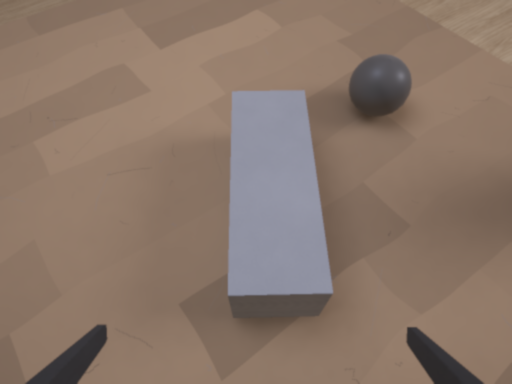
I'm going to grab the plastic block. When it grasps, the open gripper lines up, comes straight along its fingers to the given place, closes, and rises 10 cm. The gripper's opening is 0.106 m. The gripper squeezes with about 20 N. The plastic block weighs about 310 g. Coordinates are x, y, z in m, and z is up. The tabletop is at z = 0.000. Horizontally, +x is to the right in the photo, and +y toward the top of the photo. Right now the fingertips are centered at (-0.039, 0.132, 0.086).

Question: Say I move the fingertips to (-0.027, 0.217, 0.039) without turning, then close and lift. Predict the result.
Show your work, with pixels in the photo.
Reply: Open fingertips: (186, 197) and (363, 198)
Their height above the table: 0.039 m
Way in: clear.
The fingers overlap it by 0.012 m from their tips.
Width at the pads: 0.051 m
Once gripped, the pads press on it head-on.
Weight: about 310 g
Center of mass: (271, 194)
The pads can hold that.
Answer: It's held firmly, and lifts cleanly.
